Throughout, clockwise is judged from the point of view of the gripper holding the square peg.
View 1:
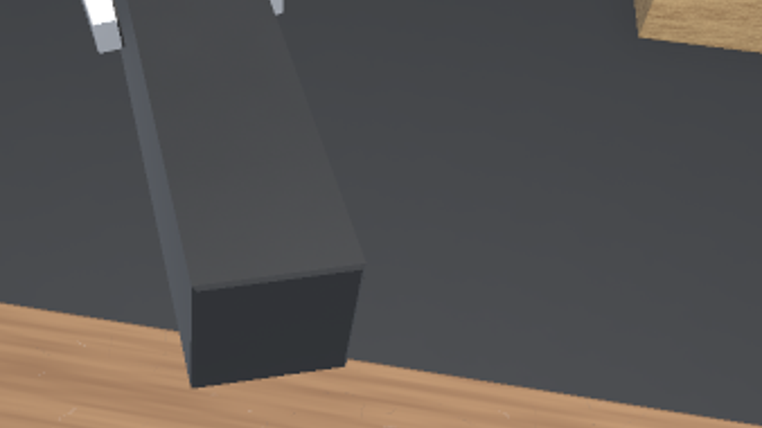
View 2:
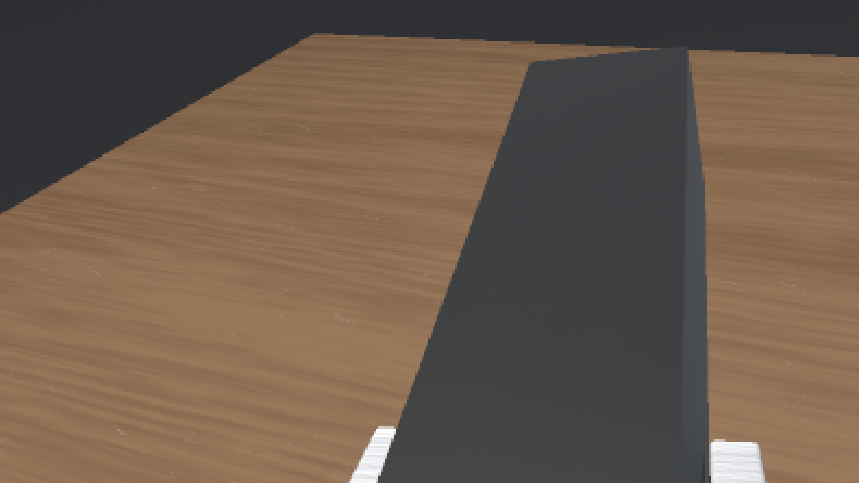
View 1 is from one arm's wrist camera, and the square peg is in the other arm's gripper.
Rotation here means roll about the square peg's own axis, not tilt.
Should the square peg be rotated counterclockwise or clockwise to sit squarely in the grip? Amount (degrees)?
Clockwise, 8°

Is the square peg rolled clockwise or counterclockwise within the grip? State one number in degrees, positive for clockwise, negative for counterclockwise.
-8
